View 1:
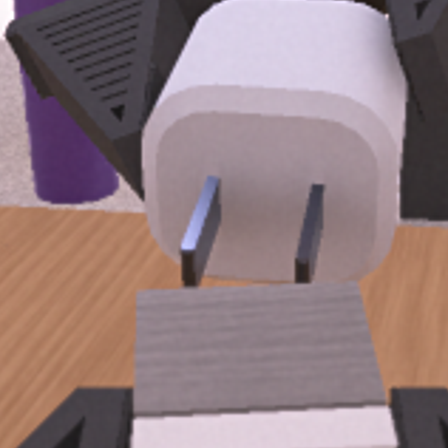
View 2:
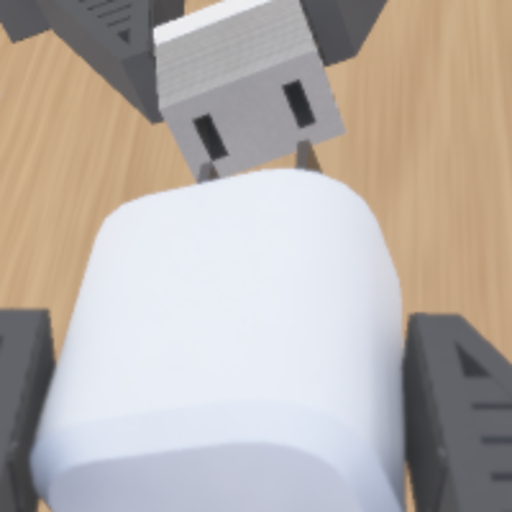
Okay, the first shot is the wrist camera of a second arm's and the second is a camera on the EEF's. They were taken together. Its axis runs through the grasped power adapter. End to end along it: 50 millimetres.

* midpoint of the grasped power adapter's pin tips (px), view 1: [244, 279]
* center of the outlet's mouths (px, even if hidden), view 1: [248, 340]
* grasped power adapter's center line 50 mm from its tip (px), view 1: [298, 85]
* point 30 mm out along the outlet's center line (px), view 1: [233, 190]
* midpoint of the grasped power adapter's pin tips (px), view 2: [263, 169]
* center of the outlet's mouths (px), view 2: [254, 121]
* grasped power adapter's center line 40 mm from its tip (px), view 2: [227, 432]
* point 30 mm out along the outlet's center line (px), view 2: [285, 265]
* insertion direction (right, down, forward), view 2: [-0.09, -0.59, 0.80]
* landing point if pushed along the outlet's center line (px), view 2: [253, 122]
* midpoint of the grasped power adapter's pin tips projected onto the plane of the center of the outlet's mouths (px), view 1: [250, 341]
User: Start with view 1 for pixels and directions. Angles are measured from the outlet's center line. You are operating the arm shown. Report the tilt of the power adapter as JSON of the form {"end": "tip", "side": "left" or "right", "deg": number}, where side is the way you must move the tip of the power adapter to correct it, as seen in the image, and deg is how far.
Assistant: {"end": "tip", "side": "right", "deg": 12}
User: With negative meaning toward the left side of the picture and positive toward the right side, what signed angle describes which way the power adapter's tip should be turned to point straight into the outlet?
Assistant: +12°
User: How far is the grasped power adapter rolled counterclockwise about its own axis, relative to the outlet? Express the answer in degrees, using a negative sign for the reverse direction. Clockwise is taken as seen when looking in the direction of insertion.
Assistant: 0
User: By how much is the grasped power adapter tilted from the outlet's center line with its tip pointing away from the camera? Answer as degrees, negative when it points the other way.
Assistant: -1
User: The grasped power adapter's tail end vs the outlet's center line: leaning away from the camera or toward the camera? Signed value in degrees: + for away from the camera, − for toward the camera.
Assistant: 1
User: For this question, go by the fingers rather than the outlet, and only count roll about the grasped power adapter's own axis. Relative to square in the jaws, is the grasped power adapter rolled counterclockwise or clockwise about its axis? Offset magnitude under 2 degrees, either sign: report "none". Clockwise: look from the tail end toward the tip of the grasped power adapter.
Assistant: counterclockwise
